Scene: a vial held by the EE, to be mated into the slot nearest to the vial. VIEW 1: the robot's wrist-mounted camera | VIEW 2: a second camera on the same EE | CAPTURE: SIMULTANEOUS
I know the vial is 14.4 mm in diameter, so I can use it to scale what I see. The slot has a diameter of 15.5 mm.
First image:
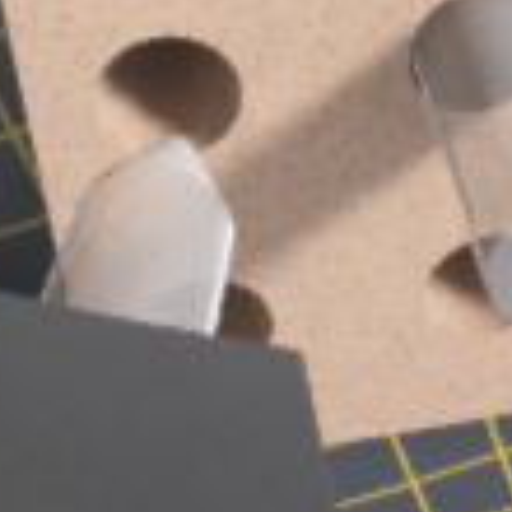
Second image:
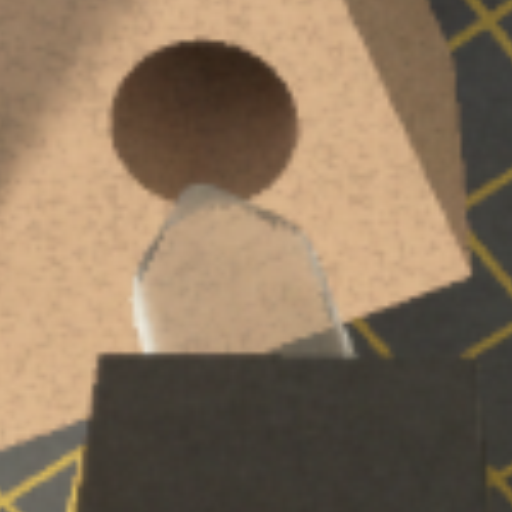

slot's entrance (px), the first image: (168, 99)
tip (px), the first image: (174, 151)
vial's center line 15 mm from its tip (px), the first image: (149, 240)
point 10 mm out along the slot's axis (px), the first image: (172, 155)
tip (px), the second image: (200, 203)
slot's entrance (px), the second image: (204, 126)
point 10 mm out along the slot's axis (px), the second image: (199, 188)
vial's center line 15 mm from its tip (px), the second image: (232, 305)
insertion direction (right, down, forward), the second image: [0.01, -0.64, 0.77]
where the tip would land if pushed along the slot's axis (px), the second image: (205, 136)
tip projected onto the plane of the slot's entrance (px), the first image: (170, 91)
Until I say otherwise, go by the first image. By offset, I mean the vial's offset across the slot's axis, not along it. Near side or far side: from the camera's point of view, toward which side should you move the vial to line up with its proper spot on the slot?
Far side
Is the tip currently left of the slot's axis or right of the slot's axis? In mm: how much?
0.2 mm right
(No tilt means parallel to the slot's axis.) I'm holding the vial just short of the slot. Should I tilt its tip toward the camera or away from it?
Toward the camera.
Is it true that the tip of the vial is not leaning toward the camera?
Yes
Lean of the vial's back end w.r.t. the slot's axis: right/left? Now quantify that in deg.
11 degrees left
